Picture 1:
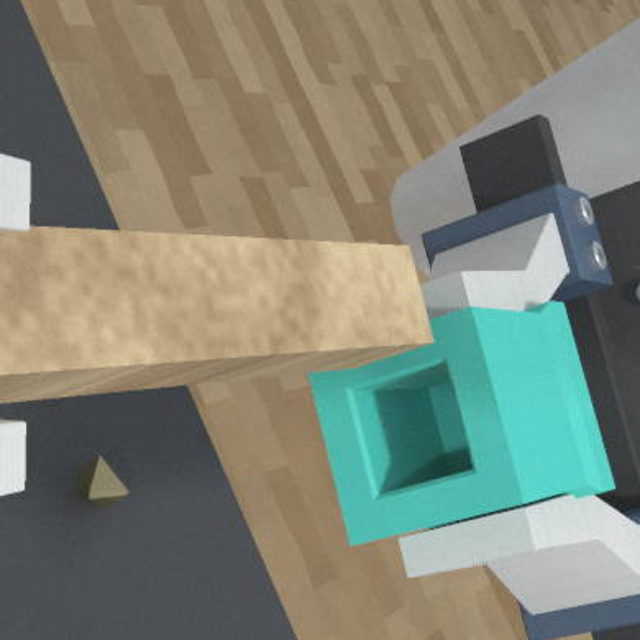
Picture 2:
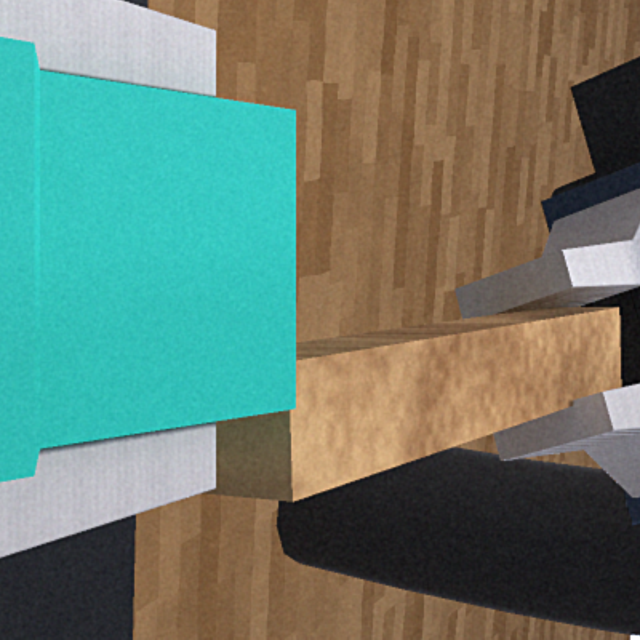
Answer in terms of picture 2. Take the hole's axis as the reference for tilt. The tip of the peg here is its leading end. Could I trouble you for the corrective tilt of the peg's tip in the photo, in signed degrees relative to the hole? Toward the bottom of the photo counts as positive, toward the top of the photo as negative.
-2°

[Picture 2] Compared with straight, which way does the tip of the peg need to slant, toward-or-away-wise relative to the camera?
Away from the camera

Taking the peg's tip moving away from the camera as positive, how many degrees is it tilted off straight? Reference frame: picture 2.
-6°

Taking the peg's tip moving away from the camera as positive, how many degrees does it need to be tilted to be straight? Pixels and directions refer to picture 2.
6°

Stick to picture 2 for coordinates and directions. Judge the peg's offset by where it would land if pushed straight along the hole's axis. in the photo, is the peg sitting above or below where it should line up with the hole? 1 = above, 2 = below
2
